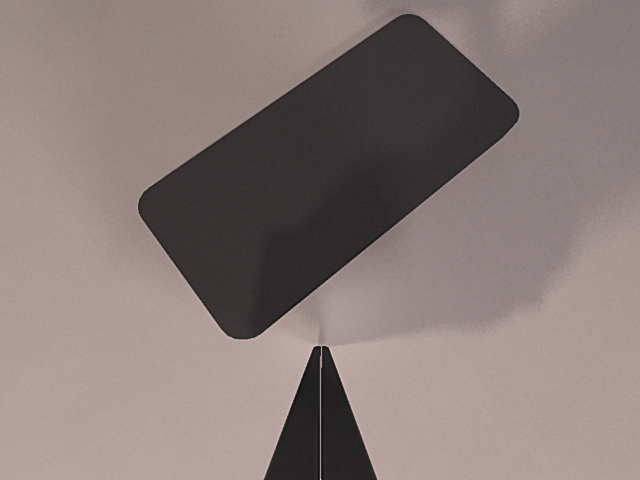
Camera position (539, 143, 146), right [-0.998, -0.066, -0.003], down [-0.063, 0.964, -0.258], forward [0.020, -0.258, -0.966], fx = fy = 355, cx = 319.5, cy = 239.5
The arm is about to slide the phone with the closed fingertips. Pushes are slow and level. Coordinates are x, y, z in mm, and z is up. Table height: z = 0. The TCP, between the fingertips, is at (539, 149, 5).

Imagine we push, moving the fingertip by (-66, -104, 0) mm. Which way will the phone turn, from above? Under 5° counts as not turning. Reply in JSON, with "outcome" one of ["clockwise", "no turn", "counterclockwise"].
{"outcome": "counterclockwise"}

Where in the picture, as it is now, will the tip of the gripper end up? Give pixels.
(482, 119)

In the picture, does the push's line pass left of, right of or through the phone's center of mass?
Right of it
